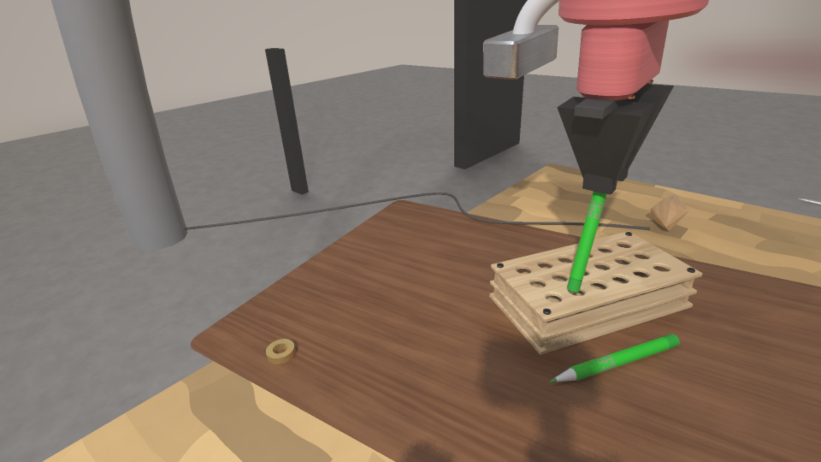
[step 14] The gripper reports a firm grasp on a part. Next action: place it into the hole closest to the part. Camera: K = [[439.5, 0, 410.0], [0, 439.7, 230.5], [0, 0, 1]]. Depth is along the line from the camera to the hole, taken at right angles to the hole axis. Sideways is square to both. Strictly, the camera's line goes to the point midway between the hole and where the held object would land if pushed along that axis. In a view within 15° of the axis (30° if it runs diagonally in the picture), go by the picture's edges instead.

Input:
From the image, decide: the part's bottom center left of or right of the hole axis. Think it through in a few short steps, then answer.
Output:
Bottom at [572, 290], hole at [576, 290]
Gap along the axis ≈ 1.2 mm
Pushed straight in, it lands at [572, 291]
Its miss has a component of 4.0 px left
Scale that way ≈ 1.47 px/mm
Offset = 4.0 / 1.47 = 2.7 mm
Answer: left

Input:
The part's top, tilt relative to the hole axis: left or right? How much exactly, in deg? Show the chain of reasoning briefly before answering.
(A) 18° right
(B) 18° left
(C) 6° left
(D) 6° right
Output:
Bottom at [572, 290]
50 mm back along its center line: [591, 224]
If it were straight, that would be at [582, 229]
The difference has a component of 8.2 px right
At about 1.57 px/mm, that's 8.2 / 1.57 = 5.2 mm
Its top leans asin(5.2 / 50) = 6° that way, so its bottom points left
Answer: D

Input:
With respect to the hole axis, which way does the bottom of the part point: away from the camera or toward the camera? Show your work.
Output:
If it were straight, the part would be seen about 56° from end-on
It's seen about 72° from end-on
Its top leans 72 - 56 = 16° away from the camera, so its bottom points toward the camera
Answer: toward
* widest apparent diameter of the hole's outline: 17 px
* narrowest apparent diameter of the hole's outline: 9 px
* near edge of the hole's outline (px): [576, 295]
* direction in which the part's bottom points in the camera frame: [-0.16, 0.95, 0.27]
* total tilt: 17°
